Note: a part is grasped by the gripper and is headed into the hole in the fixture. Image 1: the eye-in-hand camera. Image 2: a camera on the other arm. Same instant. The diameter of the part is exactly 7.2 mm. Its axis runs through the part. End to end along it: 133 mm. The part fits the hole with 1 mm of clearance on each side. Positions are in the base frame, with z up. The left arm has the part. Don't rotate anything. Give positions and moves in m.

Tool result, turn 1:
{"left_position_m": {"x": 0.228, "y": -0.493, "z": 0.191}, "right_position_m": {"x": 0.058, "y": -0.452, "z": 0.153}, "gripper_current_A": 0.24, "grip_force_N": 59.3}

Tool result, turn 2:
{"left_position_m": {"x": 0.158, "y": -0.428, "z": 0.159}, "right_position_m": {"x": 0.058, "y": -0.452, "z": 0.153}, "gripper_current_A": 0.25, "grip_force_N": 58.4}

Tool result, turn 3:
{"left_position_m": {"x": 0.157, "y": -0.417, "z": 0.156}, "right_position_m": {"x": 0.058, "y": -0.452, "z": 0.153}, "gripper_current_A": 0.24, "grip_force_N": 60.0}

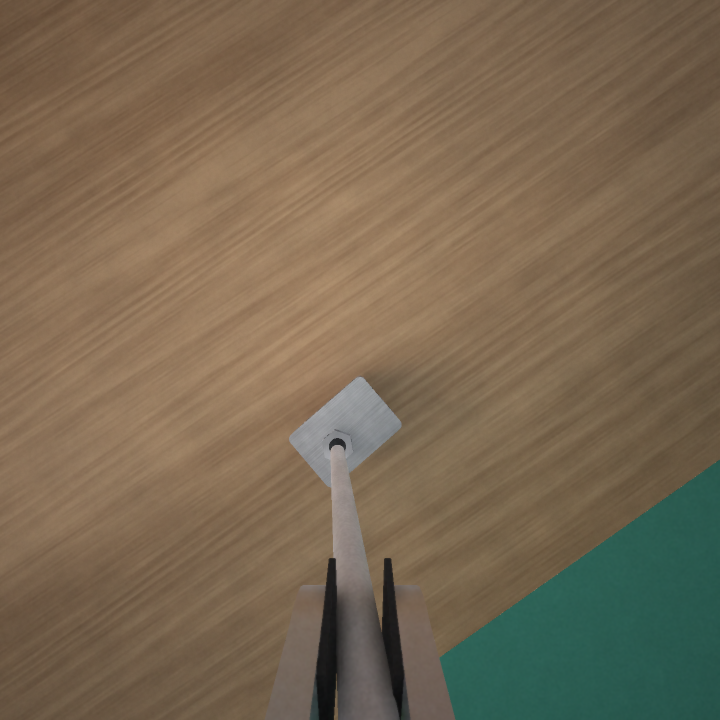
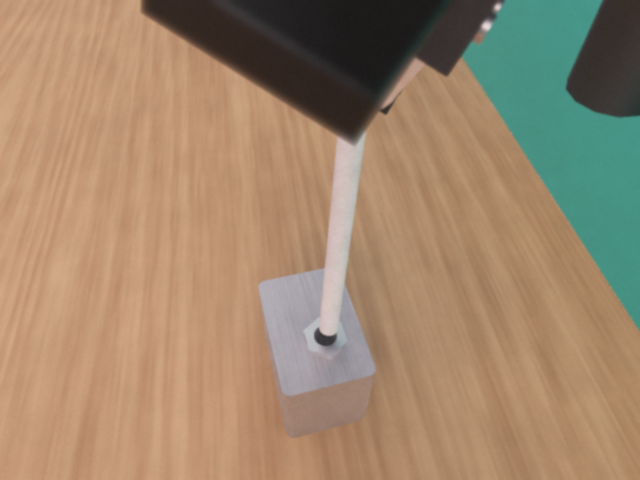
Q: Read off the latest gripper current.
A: 0.24 A

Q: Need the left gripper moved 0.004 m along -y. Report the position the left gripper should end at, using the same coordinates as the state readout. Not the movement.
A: {"x": 0.157, "y": -0.421, "z": 0.156}

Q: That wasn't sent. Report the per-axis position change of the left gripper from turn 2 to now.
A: {"x": -0.001, "y": 0.011, "z": -0.003}
